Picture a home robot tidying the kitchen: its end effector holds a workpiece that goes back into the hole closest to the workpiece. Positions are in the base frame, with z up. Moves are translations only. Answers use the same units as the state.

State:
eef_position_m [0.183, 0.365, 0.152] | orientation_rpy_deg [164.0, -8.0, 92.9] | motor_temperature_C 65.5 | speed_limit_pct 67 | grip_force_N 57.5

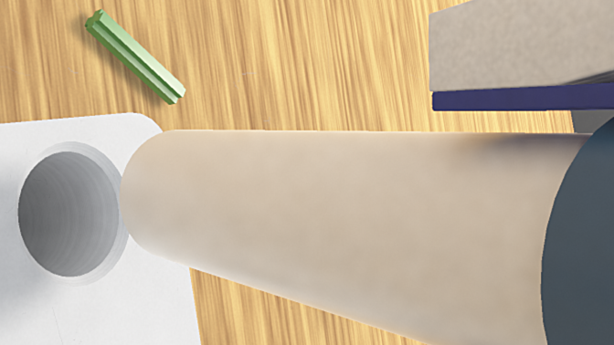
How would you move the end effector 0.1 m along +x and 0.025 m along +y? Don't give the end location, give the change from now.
[0.100, 0.025, 0.000]
